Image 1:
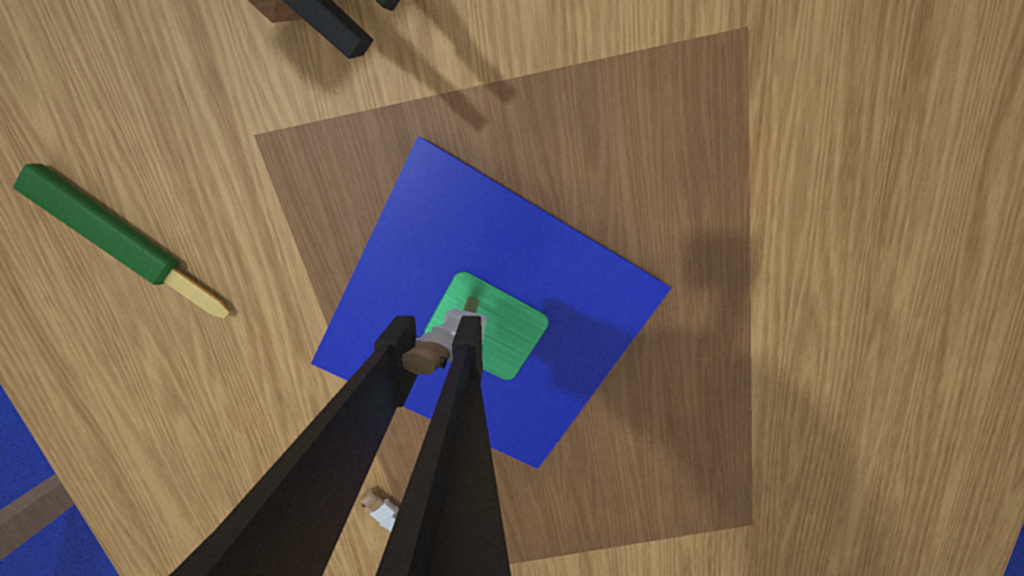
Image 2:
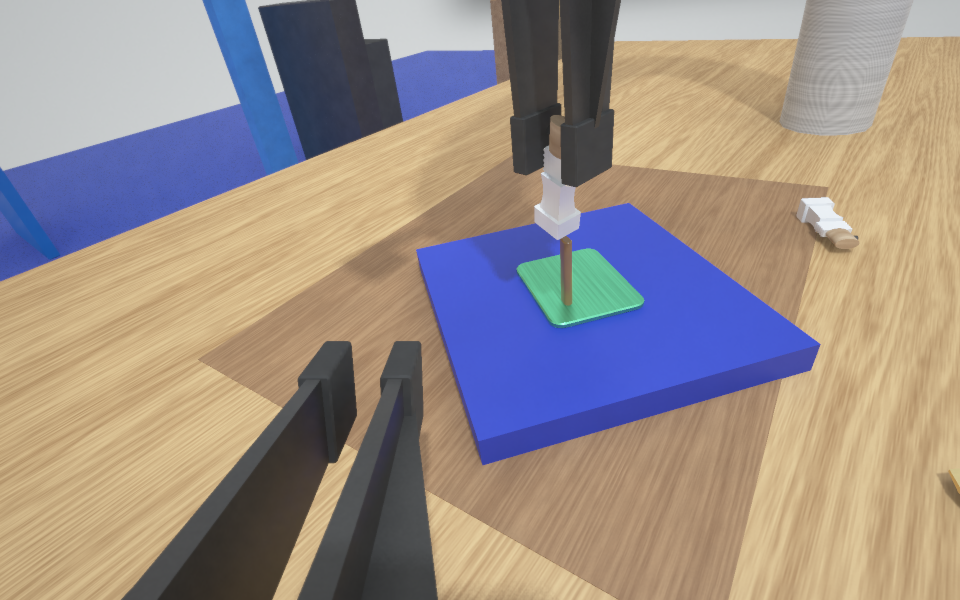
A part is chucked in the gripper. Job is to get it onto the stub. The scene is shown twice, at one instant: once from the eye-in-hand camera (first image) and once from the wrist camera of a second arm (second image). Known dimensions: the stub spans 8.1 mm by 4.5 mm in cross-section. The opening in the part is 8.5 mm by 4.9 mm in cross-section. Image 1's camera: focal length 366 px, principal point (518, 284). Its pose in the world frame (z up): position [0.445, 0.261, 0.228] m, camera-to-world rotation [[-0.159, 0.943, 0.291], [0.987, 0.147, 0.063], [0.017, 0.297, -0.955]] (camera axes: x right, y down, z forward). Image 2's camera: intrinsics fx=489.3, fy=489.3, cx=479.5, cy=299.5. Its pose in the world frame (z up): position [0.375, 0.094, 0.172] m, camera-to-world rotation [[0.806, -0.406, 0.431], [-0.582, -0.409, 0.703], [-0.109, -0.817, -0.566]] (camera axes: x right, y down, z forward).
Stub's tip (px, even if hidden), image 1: (465, 326)
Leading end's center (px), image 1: (467, 325)
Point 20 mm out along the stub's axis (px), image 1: (459, 343)
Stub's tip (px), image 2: (565, 239)
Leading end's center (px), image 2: (556, 224)
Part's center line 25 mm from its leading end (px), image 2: (559, 181)
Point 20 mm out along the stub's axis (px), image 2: (565, 200)
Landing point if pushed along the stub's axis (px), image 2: (556, 241)
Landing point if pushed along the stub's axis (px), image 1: (469, 318)
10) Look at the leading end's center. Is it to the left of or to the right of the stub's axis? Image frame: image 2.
Left
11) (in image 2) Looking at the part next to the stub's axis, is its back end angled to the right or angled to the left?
Right
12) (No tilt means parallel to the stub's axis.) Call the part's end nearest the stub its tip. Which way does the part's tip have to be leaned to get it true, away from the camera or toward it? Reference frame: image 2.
Toward
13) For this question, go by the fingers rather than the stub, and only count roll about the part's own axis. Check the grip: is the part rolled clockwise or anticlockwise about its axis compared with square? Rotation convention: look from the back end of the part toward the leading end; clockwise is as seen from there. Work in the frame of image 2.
Clockwise
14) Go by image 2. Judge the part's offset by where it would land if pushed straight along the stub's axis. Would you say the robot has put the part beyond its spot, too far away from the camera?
No
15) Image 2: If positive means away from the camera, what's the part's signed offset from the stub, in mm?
-1.8 mm
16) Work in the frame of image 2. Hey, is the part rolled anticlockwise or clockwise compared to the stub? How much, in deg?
19.2° anticlockwise
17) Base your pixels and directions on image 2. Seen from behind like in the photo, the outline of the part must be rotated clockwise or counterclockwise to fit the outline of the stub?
clockwise
